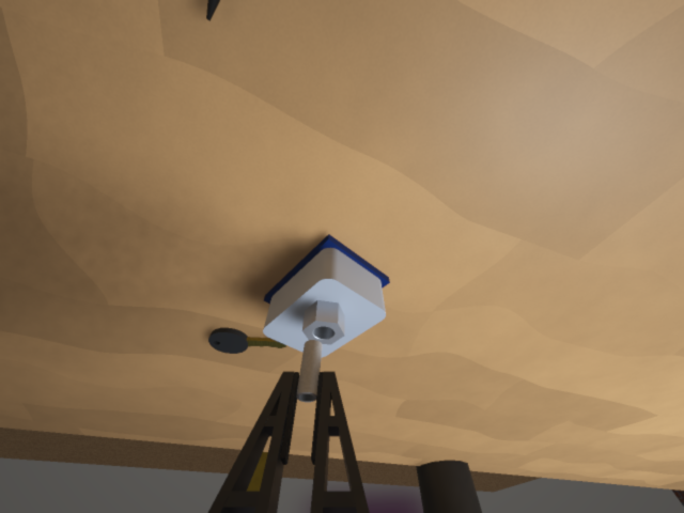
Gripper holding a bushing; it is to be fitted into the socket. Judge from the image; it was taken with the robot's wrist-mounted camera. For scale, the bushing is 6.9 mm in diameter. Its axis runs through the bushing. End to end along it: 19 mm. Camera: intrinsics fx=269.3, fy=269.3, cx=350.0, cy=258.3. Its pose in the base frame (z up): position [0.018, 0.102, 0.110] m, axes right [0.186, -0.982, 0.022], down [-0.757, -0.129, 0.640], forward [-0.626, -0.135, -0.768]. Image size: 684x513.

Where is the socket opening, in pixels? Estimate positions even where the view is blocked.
(323, 333)
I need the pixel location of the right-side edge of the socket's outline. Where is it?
(334, 333)
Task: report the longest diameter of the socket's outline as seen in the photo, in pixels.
21
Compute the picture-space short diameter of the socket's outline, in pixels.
12
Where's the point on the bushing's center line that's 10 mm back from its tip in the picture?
(310, 370)
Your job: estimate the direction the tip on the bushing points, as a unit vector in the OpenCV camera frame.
[0.00, -0.62, 0.78]
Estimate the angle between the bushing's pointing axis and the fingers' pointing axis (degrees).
0
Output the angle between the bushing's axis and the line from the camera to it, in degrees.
57
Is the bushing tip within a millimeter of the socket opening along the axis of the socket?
No
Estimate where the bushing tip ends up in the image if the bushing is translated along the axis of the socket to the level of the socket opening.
(315, 326)
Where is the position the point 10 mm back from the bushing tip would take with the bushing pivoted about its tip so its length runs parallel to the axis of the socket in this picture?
(310, 370)
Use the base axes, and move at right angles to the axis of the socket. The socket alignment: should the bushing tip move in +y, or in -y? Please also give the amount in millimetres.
4.0 mm -y
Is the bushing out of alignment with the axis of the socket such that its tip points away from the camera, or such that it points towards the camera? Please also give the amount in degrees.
1° away
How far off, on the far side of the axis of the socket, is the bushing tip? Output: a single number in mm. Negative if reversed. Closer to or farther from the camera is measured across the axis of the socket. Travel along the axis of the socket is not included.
-4.3
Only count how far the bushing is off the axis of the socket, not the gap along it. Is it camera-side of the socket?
Yes.
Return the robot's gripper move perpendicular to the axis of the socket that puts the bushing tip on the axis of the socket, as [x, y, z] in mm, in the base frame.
[-4.1, -4.0, 0.0]
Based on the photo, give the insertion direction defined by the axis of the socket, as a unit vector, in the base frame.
[0.00, 0.00, -1.00]
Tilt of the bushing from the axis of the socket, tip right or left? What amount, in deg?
1° right
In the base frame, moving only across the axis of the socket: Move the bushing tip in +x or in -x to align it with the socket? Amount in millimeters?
4.1 mm -x
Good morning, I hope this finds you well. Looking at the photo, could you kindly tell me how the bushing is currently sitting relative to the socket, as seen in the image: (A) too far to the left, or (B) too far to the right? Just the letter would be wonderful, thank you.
A
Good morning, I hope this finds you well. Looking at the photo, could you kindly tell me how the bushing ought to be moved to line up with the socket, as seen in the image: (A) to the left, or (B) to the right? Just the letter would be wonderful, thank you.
B
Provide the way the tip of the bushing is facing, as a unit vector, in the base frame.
[-0.02, -0.03, -1.00]
